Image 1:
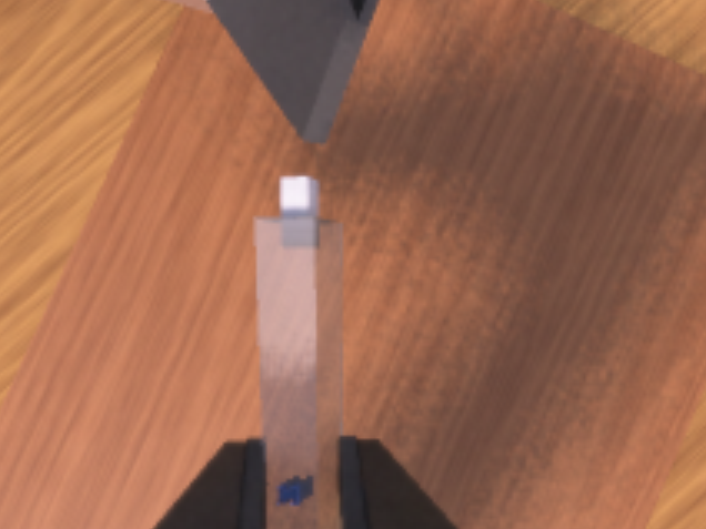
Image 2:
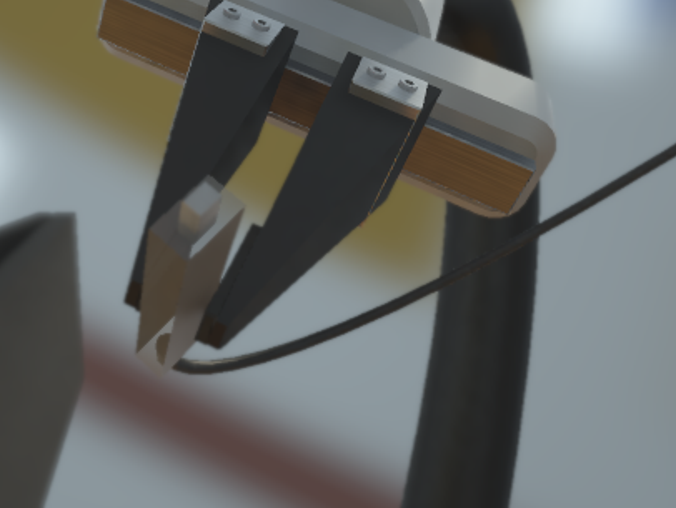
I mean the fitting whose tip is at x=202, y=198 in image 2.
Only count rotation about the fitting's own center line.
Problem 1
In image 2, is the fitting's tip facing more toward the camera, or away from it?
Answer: toward
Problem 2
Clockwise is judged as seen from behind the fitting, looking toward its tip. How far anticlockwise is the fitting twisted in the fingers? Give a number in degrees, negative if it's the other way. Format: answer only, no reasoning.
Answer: 17
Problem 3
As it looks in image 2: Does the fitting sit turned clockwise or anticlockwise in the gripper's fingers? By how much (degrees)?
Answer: 17° clockwise
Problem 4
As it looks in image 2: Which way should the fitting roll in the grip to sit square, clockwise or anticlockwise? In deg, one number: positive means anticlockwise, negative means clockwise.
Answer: 17
